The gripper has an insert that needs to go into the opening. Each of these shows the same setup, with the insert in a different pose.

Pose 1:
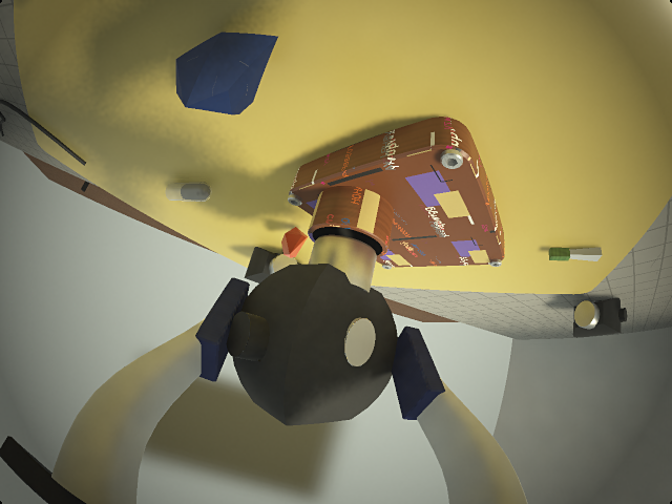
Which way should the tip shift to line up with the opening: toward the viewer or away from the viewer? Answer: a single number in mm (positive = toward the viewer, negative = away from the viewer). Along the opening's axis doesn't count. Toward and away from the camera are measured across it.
0.0

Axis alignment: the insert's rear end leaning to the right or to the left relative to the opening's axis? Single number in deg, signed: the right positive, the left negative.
0.0

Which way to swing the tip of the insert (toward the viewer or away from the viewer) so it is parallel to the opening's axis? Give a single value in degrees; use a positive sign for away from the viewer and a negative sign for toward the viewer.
0.0

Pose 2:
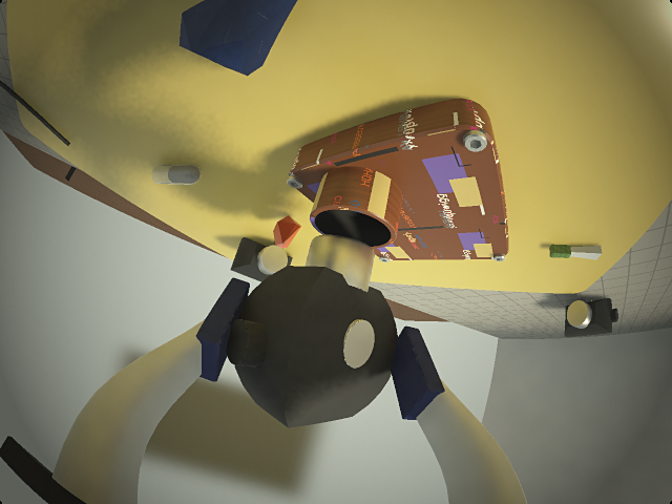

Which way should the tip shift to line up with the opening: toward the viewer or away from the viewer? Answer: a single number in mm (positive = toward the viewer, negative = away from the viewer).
8.0

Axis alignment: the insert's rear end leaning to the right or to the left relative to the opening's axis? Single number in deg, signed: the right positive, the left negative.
1.6

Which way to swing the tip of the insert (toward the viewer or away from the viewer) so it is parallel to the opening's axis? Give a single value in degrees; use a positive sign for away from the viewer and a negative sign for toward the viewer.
3.9

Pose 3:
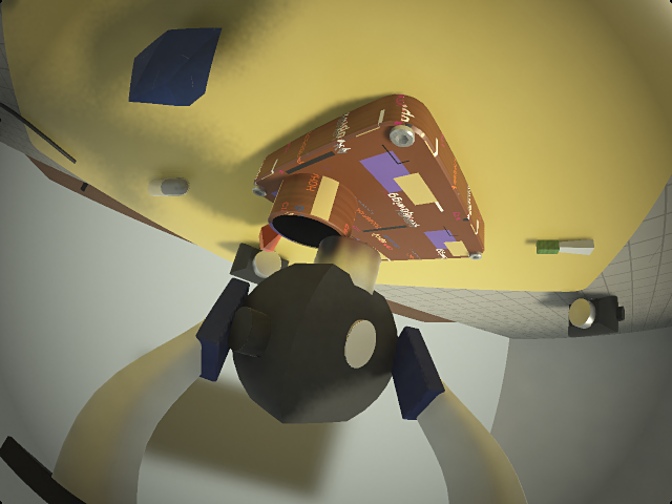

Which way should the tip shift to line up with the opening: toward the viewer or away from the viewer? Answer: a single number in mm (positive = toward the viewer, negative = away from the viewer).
3.3

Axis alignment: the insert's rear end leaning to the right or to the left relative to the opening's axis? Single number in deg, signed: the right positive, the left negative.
-3.2

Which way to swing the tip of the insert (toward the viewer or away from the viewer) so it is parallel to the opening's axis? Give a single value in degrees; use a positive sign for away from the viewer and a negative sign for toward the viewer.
-0.5

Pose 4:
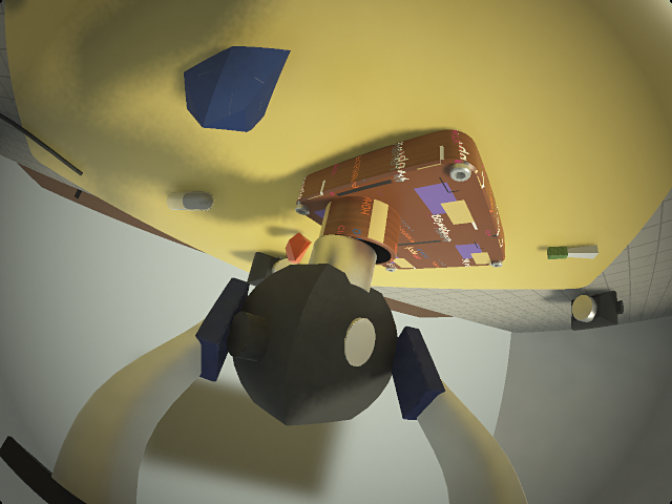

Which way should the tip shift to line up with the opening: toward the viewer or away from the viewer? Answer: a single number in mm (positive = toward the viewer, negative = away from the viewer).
-3.7

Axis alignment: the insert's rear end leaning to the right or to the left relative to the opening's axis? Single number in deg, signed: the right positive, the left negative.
-2.1

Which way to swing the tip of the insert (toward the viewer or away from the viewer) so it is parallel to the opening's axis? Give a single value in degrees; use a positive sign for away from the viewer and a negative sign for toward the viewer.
-0.3

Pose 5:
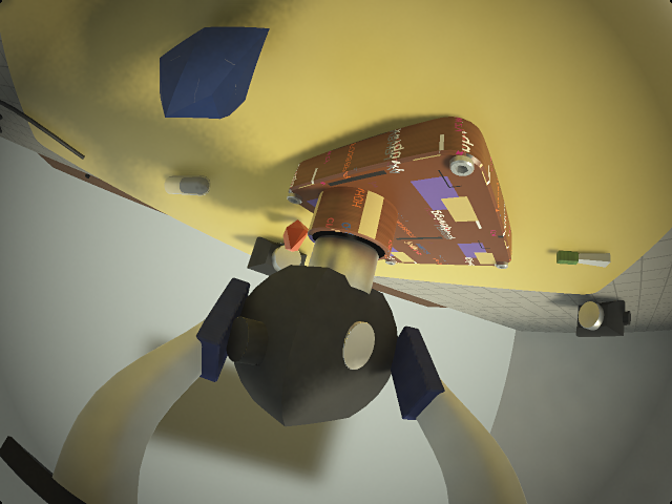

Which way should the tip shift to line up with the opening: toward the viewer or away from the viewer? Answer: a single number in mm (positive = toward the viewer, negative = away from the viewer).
1.5

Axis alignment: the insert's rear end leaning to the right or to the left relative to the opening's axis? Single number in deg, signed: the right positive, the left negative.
-0.1

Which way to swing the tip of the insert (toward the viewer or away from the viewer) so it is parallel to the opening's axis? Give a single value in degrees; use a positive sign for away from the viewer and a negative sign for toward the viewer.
0.0

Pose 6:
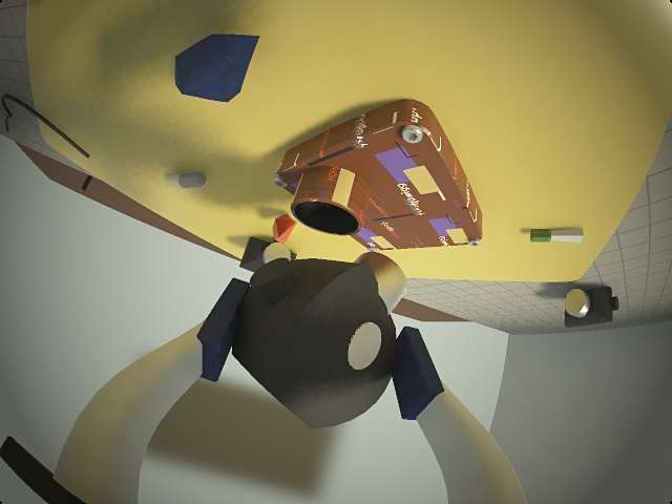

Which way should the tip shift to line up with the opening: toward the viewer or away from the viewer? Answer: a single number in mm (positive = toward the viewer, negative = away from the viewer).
5.6

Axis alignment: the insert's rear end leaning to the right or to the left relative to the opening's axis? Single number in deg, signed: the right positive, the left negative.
-26.5

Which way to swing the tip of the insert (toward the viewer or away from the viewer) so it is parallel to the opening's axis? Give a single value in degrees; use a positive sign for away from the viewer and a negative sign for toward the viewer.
-19.4

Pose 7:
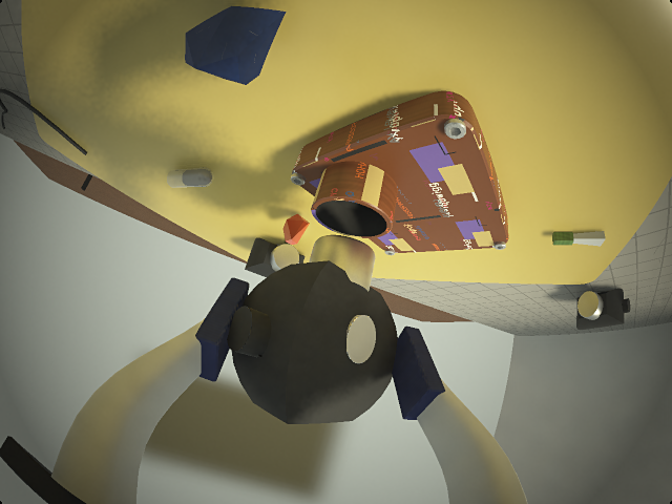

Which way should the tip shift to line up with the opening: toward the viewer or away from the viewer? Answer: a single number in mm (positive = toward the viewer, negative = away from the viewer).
7.0

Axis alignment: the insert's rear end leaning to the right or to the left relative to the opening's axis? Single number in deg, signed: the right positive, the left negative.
0.5

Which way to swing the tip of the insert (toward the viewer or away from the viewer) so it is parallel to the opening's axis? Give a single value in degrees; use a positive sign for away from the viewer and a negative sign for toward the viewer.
-3.7

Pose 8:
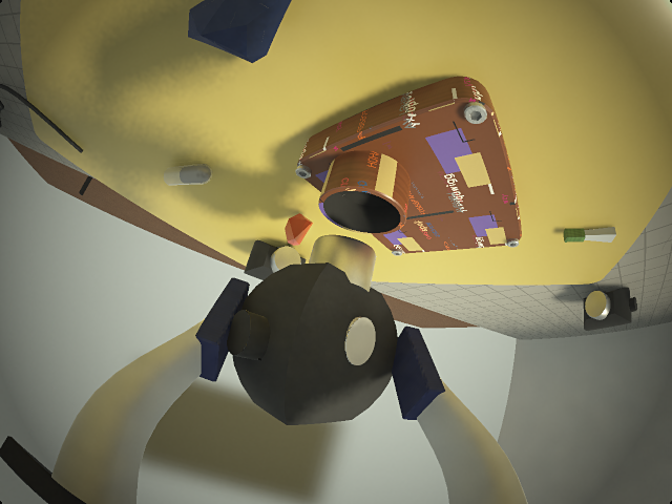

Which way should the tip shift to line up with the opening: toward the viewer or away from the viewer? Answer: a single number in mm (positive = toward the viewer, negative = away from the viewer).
13.8

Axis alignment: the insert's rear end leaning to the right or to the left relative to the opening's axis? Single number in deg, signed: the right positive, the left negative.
-0.1

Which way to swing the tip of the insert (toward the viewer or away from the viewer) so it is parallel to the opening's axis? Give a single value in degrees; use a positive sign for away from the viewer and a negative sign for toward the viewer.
0.4
